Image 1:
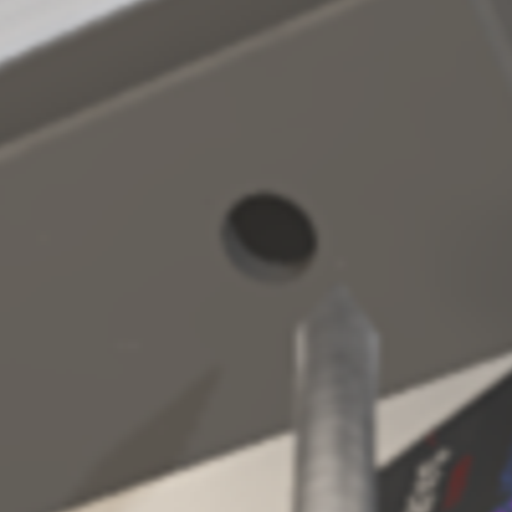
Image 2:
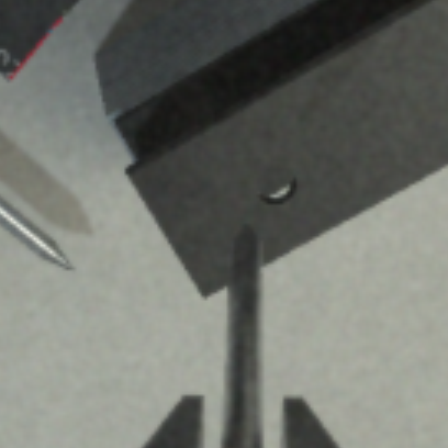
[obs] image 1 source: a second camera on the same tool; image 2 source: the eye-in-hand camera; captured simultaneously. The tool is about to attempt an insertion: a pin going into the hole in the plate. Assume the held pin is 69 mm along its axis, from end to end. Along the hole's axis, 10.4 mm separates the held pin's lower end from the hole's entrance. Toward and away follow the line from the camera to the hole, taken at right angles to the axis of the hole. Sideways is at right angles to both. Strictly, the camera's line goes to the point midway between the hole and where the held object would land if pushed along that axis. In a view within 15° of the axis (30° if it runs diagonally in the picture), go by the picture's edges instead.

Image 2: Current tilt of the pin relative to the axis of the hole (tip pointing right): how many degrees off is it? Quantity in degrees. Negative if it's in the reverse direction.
10.0

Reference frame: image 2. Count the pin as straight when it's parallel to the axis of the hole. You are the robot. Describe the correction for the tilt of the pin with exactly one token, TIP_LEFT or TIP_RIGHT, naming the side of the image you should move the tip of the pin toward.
TIP_LEFT
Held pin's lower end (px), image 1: [337, 287]
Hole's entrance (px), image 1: [269, 238]
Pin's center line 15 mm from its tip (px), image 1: [335, 394]
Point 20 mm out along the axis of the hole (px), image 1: [205, 372]
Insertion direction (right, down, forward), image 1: [0.20, -0.63, 0.75]
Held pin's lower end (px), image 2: [246, 225]
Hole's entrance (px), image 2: [276, 185]
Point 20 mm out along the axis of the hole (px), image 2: [301, 235]
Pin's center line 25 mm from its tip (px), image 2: [245, 300]
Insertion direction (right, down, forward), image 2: [-0.16, -0.61, 0.78]
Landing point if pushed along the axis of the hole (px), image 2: [236, 199]
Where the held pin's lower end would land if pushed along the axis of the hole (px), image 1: [365, 220]

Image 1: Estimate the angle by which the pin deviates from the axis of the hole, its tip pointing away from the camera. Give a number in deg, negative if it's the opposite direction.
4.8

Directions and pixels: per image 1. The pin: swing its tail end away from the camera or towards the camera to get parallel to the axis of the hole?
Away
